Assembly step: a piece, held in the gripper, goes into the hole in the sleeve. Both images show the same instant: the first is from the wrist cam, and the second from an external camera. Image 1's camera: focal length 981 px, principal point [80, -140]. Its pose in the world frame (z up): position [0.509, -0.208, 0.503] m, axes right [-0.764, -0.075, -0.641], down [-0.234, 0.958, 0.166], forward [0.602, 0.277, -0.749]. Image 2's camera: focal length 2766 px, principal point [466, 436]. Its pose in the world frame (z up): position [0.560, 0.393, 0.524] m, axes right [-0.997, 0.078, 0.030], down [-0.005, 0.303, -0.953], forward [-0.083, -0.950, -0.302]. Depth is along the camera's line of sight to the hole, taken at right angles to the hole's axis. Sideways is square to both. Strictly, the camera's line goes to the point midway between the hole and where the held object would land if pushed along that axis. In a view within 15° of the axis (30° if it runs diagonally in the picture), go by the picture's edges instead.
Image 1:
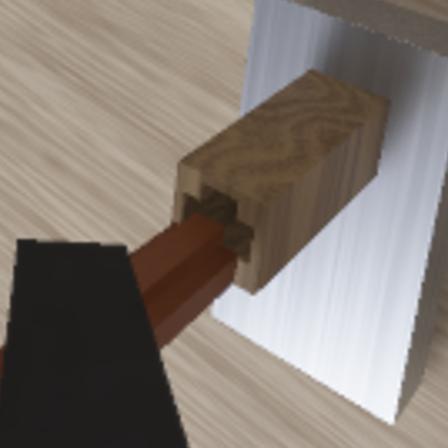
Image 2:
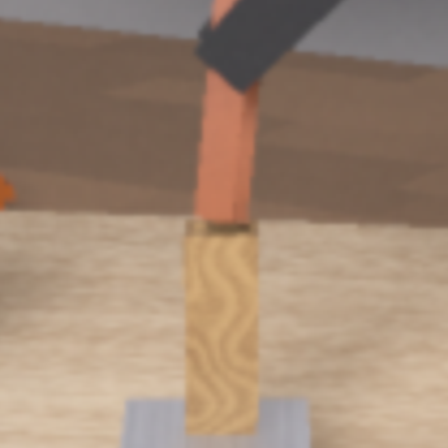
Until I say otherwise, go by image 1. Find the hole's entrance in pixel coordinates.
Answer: [215, 227]
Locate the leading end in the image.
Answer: [203, 252]
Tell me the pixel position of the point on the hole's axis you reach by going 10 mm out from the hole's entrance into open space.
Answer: [173, 262]
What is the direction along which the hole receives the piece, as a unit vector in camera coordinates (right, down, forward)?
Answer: [0.64, -0.17, 0.75]
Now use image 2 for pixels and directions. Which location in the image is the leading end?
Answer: [220, 219]
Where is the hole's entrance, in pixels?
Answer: [221, 227]
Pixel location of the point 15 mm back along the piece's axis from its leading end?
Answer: [228, 140]
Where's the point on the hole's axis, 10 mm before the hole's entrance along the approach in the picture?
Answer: [221, 176]
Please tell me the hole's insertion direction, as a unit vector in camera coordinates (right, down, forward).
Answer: [-0.03, 0.95, 0.30]
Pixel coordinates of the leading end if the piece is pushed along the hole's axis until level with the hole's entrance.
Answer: [220, 231]
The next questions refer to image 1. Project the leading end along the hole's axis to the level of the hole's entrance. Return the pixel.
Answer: [212, 244]
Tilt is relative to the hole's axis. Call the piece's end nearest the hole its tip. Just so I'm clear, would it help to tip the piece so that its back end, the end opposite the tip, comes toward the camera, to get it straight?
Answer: No
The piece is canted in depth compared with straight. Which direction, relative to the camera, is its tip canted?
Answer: Away from the camera
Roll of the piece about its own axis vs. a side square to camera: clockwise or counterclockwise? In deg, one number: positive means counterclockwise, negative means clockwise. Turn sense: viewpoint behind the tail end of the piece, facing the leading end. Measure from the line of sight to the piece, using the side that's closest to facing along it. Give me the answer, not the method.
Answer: +32
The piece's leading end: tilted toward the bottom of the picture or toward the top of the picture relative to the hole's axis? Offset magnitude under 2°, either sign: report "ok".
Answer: ok
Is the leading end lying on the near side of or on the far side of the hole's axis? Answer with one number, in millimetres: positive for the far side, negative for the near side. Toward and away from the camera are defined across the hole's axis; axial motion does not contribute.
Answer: +2
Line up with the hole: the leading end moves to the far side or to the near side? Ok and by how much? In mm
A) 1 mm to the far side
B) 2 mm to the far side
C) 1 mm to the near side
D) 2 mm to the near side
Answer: D
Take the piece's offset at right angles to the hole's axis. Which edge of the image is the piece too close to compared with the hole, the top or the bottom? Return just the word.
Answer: bottom
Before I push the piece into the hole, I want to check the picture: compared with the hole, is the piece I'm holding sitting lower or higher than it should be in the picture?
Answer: lower
